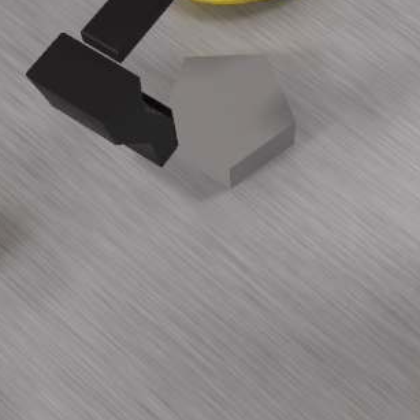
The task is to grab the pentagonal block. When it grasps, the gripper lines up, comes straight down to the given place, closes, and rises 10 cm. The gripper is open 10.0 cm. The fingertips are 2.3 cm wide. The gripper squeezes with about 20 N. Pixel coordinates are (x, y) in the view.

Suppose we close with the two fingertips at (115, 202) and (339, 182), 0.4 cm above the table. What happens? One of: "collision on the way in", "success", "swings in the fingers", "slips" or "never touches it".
slips
